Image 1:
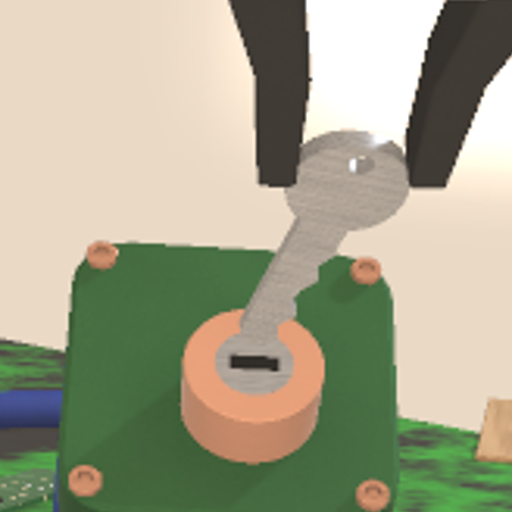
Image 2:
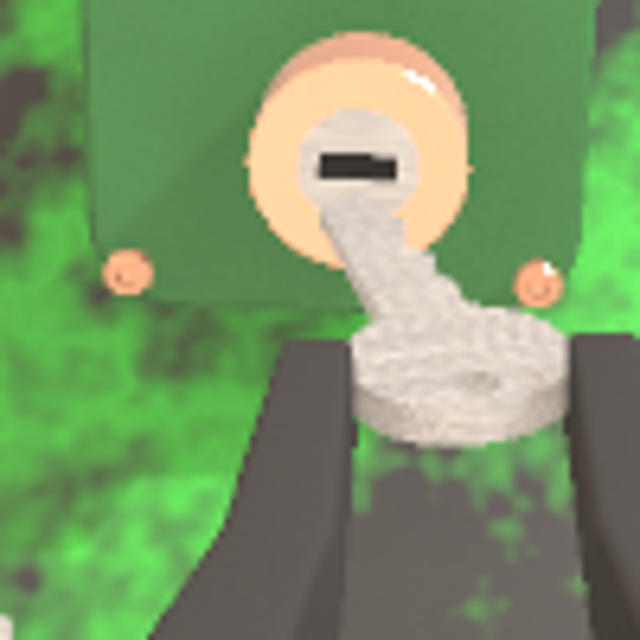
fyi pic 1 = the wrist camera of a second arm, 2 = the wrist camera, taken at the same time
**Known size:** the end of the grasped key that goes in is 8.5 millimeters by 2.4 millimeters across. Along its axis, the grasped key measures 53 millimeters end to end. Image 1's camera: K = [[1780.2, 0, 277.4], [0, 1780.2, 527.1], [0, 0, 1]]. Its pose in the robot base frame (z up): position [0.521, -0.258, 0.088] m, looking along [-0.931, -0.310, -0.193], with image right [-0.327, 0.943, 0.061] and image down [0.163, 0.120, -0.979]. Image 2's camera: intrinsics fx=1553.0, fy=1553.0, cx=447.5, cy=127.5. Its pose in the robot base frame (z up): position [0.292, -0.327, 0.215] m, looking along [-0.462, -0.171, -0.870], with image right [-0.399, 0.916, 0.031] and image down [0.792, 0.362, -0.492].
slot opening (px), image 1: [254, 363]
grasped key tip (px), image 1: [256, 339]
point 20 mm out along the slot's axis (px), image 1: [263, 292]
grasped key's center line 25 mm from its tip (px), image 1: [307, 251]
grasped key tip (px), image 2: [352, 203]
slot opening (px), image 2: [358, 167]
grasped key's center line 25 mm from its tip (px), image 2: [407, 290]
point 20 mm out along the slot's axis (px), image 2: [349, 228]
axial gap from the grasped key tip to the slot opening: 8.6 mm
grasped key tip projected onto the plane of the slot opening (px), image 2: [356, 178]
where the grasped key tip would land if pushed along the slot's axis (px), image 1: [253, 369]
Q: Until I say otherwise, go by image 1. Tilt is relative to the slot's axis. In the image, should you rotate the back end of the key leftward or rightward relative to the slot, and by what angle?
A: Leftward, 15°
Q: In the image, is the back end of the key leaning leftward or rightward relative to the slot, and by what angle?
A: Rightward, 15°
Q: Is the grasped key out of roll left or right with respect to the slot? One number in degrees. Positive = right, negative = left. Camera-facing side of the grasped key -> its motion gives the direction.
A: 3
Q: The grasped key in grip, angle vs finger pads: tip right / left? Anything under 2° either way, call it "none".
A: left
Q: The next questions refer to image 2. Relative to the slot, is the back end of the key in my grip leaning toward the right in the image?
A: Yes
